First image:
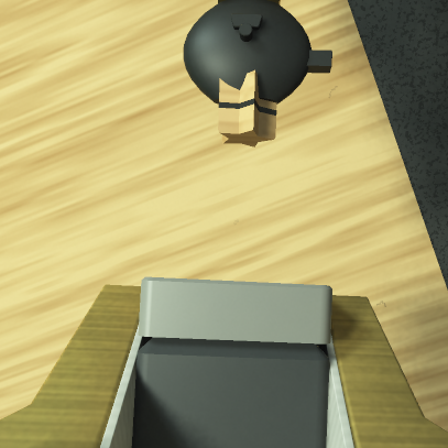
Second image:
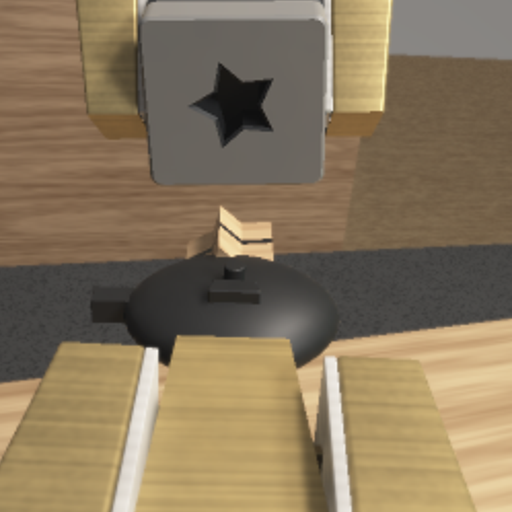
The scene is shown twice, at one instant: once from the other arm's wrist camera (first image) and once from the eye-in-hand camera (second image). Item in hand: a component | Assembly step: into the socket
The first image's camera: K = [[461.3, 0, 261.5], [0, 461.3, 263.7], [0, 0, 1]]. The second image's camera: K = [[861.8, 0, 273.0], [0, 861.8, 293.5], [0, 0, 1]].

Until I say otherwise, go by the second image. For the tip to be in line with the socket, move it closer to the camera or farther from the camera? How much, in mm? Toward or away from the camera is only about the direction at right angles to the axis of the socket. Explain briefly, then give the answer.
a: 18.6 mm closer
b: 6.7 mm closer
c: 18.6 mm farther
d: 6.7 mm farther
The second image: tip at (233, 242), socket at (235, 106)
The first image: tip at (244, 139), socket at (238, 281)
Let g be the gap along the axis, d the offset away from the second image's camera, and s the offset to the right in the second image
s ≈ 0.6 mm
In the second image it looks 14.2 mm out along the axis: 0.36 g + 0.93 d - 0.01 s = 14.2
In the first image it looks 22.1 mm out along the axis: 1.0 g = 22.1
Solving: g = 22.1 mm, d = 6.7 mm
Answer: b
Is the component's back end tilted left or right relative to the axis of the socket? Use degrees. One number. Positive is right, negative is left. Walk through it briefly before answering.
Tip at (233, 242)
30 mm back along its center line: (231, 436)
If it were straight, that would be at (224, 436)
The difference has a component of 7.3 px right
At about 12.91 px/mm, that's 7.3 / 12.91 = 0.6 mm
Its back end leans asin(0.6 / 30) = 1° that way, so its tip points left
Answer: 1
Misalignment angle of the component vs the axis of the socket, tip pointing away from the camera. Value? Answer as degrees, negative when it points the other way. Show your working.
Tip at (233, 242)
30 mm back along its center line: (231, 436)
If it were straight, that would be at (224, 436)
The difference has a component of 0.0 px farther from the camera
At about 9.61 px/mm, that's 0.0 / 9.61 = 0.0 mm
Its back end leans asin(0.0 / 30) = 0° that way
Answer: 0
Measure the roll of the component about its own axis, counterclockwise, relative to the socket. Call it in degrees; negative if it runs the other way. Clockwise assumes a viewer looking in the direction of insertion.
-4
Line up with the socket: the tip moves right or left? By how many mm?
left, 0.6 mm
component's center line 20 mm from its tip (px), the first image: (248, 13)
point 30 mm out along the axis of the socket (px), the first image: (248, 68)
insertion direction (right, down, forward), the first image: [-0.05, 1.00, -0.04]
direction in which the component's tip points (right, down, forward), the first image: [-0.03, 1.00, -0.04]
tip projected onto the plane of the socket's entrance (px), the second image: (237, 156)
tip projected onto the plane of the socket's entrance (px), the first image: (237, 281)
